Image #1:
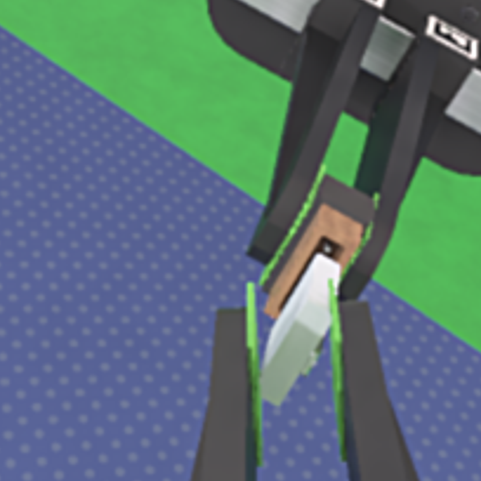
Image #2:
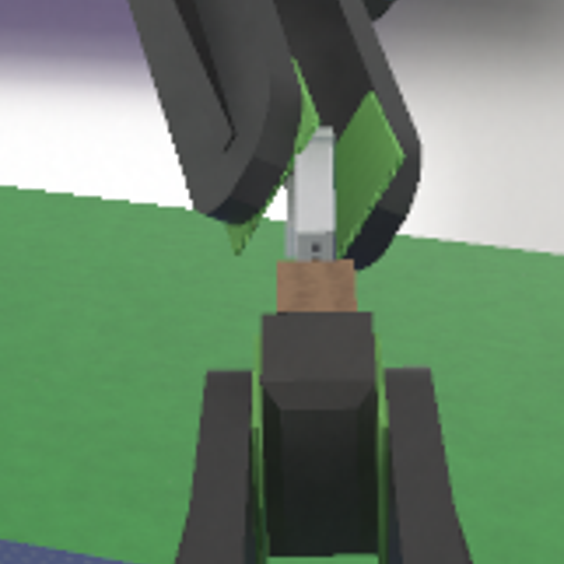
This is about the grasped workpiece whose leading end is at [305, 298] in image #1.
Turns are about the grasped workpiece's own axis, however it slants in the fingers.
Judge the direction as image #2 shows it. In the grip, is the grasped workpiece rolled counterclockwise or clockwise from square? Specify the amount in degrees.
counterclockwise, 32°
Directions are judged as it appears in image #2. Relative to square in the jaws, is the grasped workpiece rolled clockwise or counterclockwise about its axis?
counterclockwise
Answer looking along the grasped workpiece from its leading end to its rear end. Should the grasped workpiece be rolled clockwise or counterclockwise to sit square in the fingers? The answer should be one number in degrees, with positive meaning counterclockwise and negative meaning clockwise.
-32
